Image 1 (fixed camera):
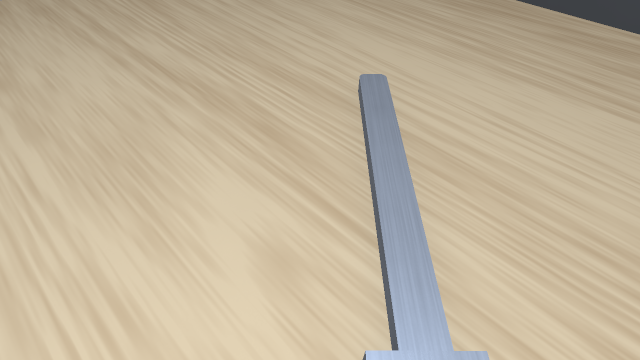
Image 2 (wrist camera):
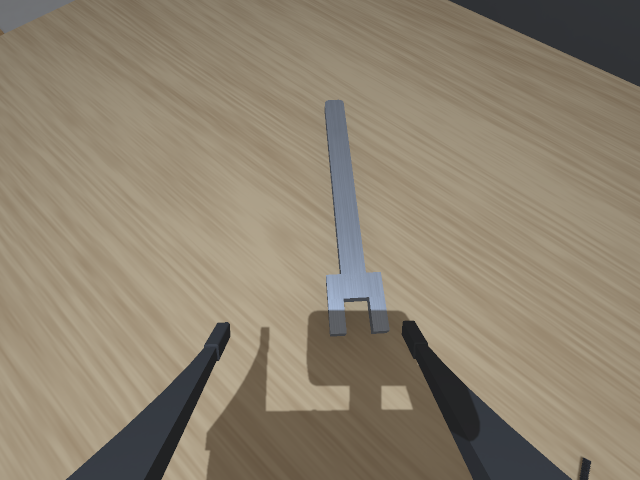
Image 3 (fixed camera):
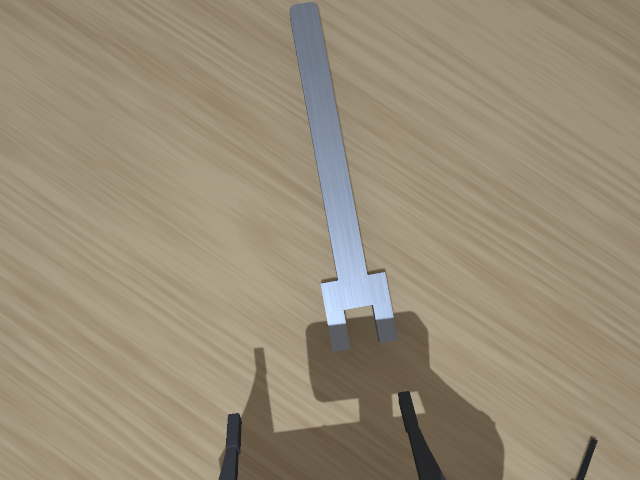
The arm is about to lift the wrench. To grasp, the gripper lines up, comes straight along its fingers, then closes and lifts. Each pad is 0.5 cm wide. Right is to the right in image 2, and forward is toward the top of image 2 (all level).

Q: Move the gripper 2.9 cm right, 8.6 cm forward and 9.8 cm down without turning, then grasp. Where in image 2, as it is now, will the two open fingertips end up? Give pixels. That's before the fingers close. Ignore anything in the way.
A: (303, 247) and (397, 247)

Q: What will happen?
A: The fingers miss it, and close on air.

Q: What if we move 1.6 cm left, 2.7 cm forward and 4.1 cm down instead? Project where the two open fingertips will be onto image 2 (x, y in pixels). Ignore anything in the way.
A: (225, 296) and (355, 295)

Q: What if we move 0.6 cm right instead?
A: (243, 329) and (414, 327)

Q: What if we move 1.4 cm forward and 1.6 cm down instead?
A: (240, 307) and (391, 306)

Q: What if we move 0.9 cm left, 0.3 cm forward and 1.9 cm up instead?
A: (198, 314) and (389, 312)

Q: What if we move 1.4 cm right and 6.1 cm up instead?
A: (227, 293) and (498, 291)

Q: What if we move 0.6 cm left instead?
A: (216, 329) and (388, 327)

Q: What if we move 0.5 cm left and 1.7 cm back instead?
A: (215, 369) and (395, 367)

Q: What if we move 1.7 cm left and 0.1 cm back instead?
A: (194, 331) and (366, 330)
